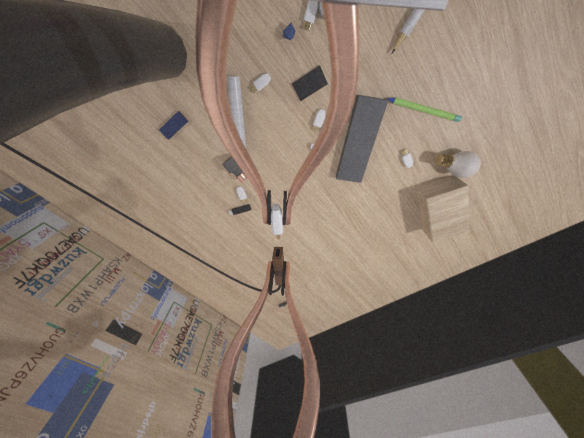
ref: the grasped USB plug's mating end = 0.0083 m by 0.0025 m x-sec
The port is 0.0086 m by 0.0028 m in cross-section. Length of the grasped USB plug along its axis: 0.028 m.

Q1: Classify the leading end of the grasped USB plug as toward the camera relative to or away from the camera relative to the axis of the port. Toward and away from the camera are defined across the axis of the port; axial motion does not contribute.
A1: Toward
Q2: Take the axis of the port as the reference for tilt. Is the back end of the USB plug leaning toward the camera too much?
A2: Yes
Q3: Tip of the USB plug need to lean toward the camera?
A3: Yes
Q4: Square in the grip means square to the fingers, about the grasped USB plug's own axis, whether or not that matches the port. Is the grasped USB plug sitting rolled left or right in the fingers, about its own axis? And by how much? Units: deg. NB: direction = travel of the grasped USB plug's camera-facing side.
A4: Hard to tell from this view: somewhere between 14° left and 17° right. I'd look again from closer, or from another side.
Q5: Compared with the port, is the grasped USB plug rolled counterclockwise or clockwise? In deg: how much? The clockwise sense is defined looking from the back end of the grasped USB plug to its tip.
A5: Can't tell exactly from this view: probably between 10° clockwise and 21° counterclockwise. A closer look or another angle would help.
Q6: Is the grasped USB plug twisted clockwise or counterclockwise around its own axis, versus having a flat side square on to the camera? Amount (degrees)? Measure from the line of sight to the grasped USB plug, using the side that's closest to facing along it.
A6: Hard to tell from this view: somewhere between 16° clockwise and 15° counterclockwise. A closer look or another angle would help.
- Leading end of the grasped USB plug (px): (278, 235)
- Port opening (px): (277, 252)
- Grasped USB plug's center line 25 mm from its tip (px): (276, 210)
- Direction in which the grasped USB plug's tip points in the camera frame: [0.02, 0.70, 0.71]
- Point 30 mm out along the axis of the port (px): (274, 225)
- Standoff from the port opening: 22.4 mm
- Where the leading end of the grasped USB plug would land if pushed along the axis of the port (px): (280, 255)
